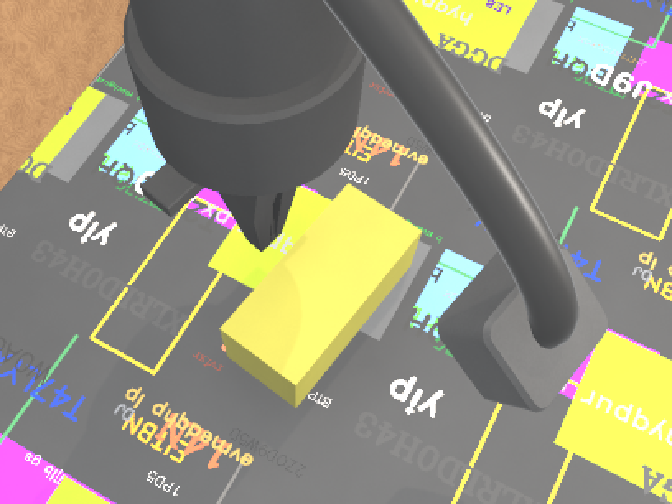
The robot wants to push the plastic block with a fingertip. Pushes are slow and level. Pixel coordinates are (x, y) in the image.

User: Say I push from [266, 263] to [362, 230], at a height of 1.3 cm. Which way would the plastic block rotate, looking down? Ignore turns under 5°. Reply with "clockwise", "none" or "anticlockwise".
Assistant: clockwise

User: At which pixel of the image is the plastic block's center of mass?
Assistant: [322, 295]

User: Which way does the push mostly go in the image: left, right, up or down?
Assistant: right
